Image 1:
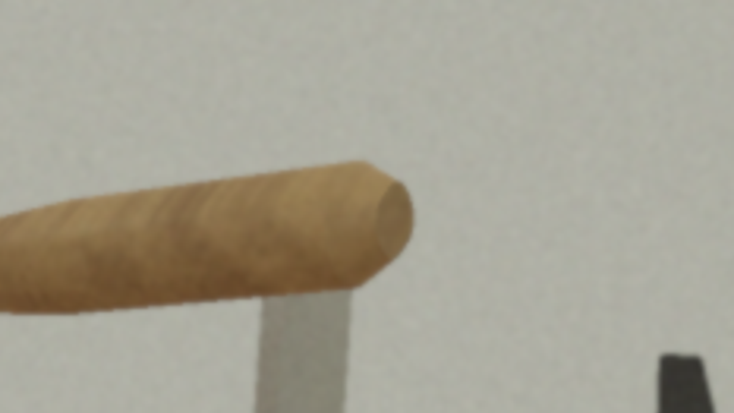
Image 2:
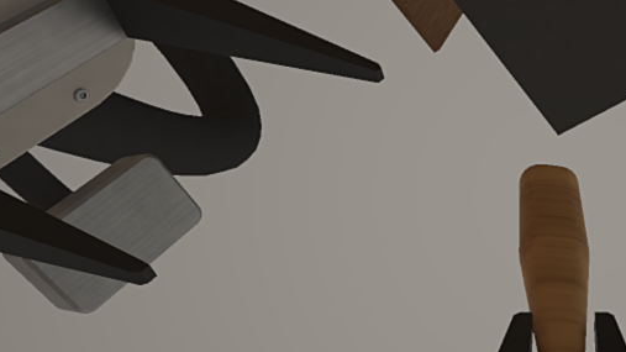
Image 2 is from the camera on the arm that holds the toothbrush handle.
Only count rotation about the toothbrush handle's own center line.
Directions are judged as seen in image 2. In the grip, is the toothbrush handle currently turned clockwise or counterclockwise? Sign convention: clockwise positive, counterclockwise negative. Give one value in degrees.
9
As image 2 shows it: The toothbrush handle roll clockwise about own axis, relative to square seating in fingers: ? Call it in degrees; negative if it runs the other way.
9
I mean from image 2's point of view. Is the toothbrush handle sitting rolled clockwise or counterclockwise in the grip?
Clockwise
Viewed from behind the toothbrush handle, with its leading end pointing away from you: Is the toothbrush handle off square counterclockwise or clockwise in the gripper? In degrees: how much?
9° clockwise
